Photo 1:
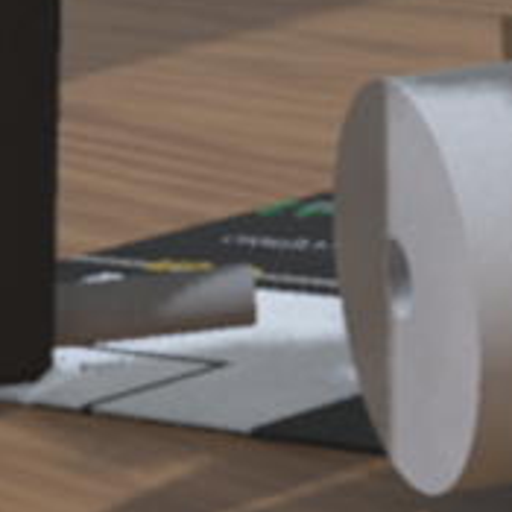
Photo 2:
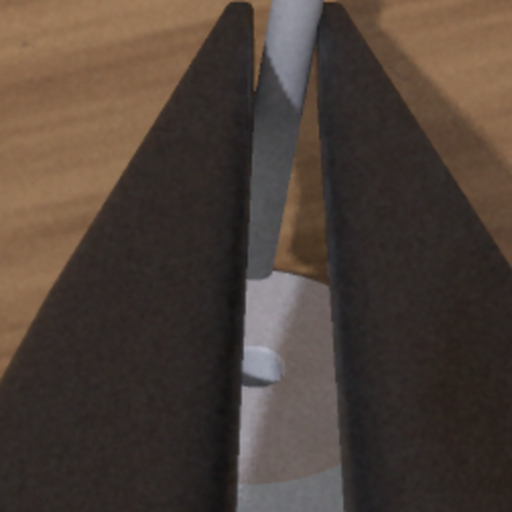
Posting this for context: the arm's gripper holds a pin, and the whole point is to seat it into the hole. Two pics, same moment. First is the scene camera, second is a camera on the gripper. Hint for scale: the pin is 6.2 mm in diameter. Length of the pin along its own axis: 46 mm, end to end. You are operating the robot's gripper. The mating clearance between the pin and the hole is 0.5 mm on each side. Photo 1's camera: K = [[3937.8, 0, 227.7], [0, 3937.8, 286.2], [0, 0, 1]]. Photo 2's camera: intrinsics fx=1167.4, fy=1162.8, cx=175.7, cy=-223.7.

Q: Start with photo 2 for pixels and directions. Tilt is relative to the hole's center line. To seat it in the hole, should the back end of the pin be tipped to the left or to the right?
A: left
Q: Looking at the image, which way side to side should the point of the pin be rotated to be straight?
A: Right
